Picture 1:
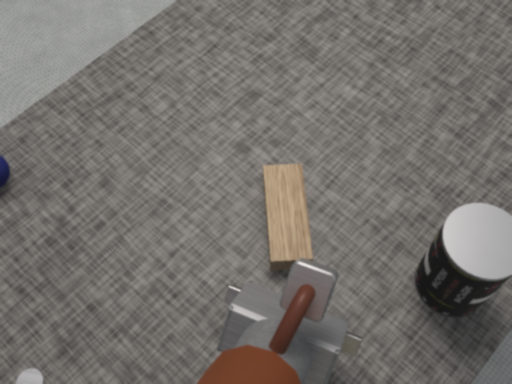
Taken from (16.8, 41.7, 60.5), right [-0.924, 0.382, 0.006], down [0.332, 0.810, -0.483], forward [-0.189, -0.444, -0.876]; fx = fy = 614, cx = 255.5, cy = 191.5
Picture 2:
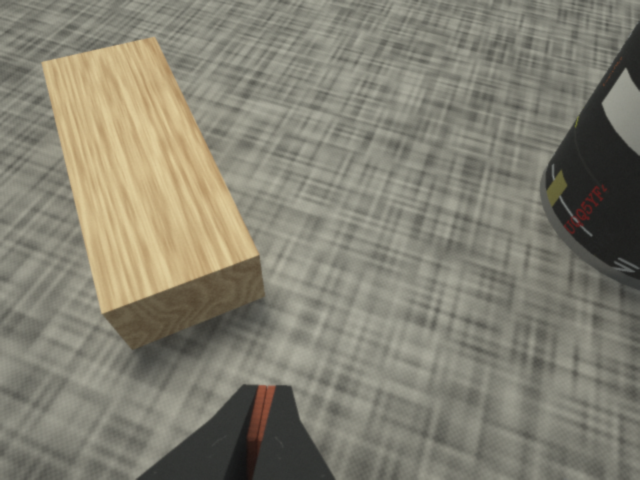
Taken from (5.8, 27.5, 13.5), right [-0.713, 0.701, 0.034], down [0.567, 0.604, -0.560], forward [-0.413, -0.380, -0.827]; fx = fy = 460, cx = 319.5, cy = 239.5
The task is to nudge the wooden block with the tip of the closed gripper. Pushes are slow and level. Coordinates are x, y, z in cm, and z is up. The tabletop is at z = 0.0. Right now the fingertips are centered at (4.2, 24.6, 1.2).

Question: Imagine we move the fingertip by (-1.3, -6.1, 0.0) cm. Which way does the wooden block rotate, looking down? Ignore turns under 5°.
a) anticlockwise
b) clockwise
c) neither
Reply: c

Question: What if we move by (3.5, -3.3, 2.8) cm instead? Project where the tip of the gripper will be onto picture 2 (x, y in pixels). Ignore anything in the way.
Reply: (25, 372)

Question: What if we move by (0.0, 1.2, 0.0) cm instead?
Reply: (299, 441)

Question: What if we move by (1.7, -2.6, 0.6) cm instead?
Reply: (149, 371)
